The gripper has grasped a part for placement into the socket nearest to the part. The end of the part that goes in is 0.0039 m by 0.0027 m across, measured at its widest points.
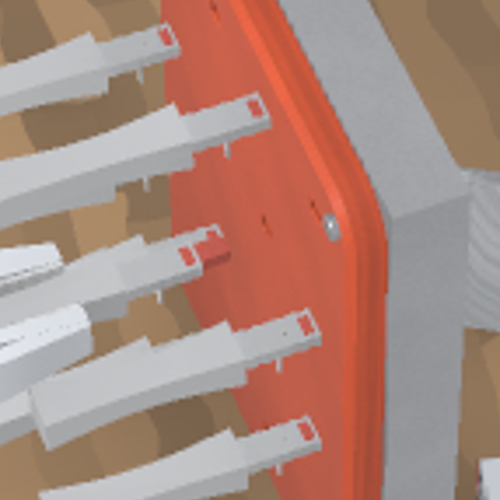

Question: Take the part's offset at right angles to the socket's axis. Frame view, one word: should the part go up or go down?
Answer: up

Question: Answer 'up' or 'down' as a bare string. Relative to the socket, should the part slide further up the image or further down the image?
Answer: up
